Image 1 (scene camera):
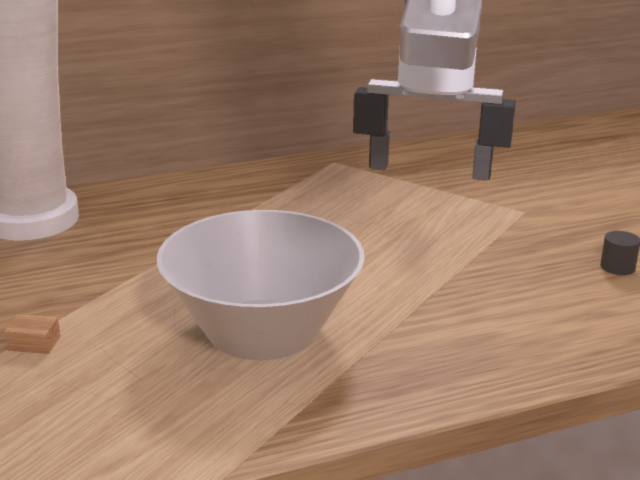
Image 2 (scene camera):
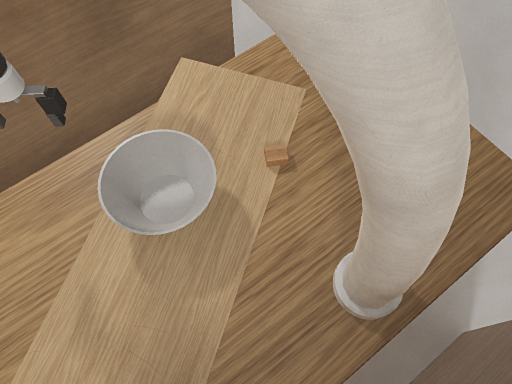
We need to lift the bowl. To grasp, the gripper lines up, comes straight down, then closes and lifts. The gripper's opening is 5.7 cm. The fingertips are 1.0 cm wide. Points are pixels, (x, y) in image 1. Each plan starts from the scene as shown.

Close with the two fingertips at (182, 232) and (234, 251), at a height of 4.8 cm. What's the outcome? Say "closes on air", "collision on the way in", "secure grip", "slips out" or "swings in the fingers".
swings in the fingers

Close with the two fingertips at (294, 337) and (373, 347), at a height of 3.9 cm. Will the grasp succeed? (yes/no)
no
